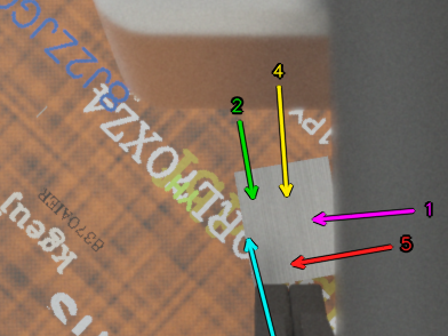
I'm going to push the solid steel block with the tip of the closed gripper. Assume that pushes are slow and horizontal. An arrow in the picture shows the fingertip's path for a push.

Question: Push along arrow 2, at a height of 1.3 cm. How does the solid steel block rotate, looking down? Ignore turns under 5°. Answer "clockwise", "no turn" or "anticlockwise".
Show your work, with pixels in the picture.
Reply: The push goes from (239, 121) to (252, 197).
In the picture, it goes mostly down.
The center of mass is at (289, 221).
The push's line passes left of the center of mass.
Pushing down, left of the center of mass, turns it counterclockwise.
Answer: anticlockwise
